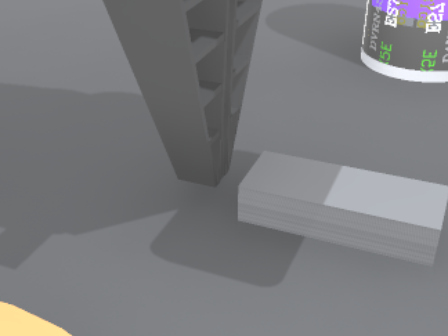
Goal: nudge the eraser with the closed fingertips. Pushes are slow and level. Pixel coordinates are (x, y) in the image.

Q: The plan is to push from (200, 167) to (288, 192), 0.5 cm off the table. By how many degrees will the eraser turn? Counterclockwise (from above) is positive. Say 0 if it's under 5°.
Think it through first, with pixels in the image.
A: In the image, it goes mostly right.
The center of mass is at (341, 203).
The push's line passes through the center of mass.
Pushing right, through the center of mass, slides it with almost no turn.
Answer: 0
